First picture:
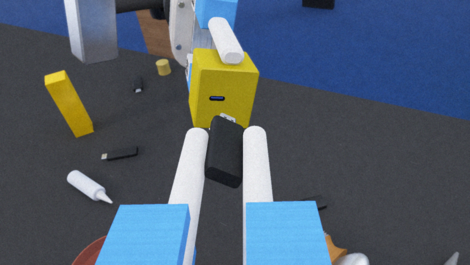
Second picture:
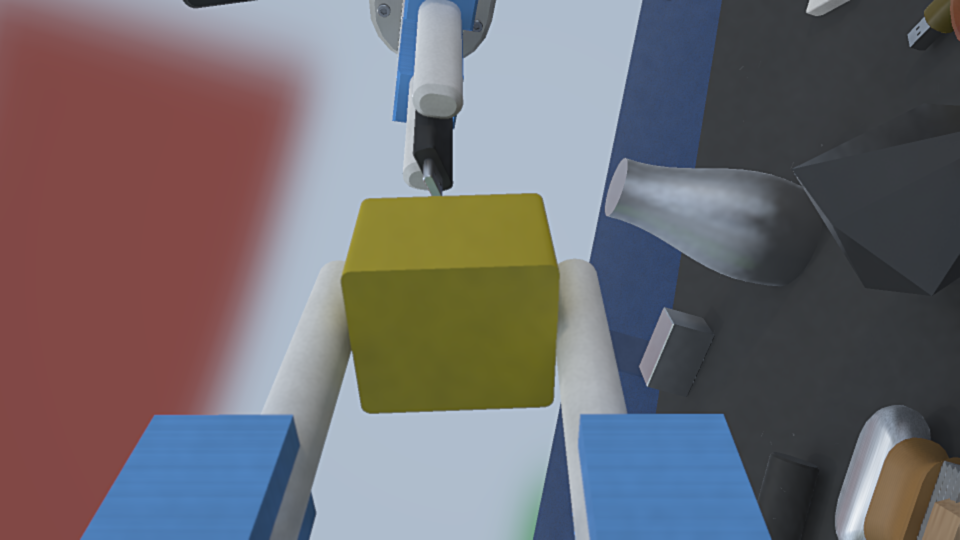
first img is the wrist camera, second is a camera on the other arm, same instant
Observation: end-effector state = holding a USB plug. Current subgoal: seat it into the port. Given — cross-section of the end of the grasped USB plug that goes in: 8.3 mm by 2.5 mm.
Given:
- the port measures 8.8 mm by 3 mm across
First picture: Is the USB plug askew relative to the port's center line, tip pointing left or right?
right
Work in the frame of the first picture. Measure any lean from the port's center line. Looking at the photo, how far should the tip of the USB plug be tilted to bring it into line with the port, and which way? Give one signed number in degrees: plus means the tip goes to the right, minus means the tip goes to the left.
-12.1°
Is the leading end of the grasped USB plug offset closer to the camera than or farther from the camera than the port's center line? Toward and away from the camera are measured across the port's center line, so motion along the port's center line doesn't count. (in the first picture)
closer
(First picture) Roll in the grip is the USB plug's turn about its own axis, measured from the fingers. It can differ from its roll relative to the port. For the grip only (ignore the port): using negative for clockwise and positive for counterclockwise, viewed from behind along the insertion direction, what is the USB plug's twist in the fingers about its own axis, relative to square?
-29.5°
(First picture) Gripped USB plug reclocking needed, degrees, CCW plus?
+29.5°
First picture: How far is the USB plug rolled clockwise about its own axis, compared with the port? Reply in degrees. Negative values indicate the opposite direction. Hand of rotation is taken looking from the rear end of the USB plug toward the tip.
18.0
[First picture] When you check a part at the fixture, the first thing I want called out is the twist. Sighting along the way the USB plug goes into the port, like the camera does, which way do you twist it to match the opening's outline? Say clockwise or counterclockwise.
counterclockwise
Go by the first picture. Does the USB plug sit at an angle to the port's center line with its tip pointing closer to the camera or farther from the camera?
farther
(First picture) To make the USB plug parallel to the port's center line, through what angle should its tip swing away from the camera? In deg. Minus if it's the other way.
-5.8
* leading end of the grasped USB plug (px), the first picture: (227, 117)
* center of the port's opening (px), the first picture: (217, 98)
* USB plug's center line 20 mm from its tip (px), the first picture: (226, 141)
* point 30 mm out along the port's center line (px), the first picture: (227, 129)
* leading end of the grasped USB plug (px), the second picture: (432, 188)
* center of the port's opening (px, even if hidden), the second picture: (448, 241)
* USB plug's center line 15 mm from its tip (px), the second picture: (433, 151)
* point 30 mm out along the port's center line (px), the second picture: (450, 180)
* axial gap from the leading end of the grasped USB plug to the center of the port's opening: 26.3 mm
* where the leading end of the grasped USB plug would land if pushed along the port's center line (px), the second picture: (428, 243)
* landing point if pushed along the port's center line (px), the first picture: (218, 91)
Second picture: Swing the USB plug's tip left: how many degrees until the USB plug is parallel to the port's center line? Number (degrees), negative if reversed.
1.5
